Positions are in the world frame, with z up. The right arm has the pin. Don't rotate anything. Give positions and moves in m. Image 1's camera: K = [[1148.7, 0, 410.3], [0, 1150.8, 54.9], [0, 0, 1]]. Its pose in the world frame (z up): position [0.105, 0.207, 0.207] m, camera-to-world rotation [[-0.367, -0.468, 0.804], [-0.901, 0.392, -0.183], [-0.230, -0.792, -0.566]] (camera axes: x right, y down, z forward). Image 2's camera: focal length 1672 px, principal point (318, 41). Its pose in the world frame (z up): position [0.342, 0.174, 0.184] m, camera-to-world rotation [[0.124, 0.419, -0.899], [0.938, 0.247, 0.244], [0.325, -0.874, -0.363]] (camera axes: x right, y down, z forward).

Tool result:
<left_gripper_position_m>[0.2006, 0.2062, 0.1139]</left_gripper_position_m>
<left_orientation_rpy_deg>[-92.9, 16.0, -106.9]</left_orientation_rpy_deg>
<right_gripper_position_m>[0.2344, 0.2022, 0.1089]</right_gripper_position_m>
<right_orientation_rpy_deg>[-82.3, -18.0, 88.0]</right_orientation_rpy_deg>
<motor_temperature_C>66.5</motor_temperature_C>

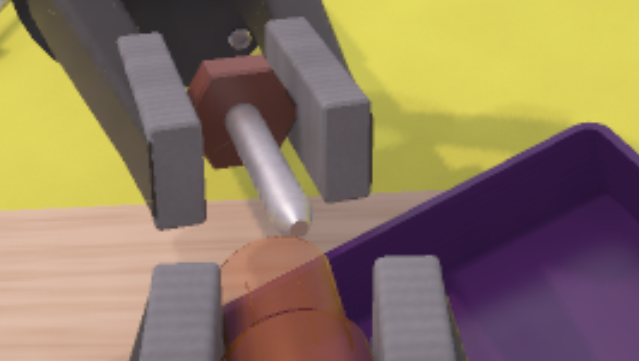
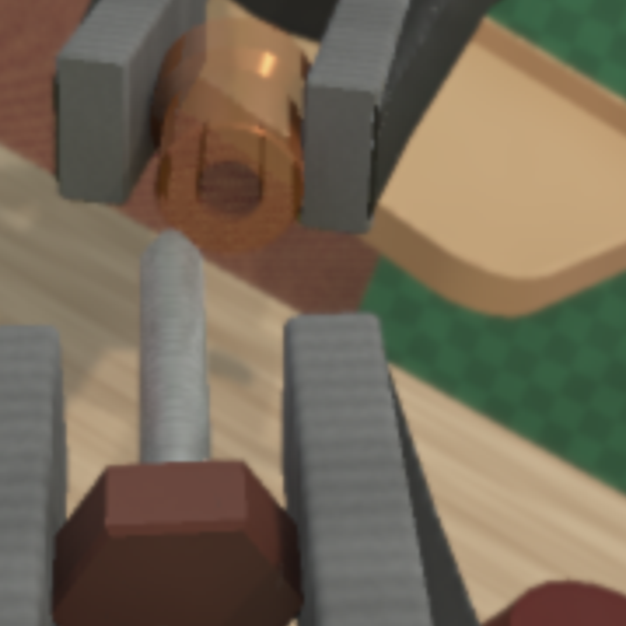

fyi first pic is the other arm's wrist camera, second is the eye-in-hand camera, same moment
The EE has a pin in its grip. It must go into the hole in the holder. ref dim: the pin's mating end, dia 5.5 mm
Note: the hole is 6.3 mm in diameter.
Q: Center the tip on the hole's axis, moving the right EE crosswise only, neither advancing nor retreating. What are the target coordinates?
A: [0.2349, 0.2067, 0.1106]
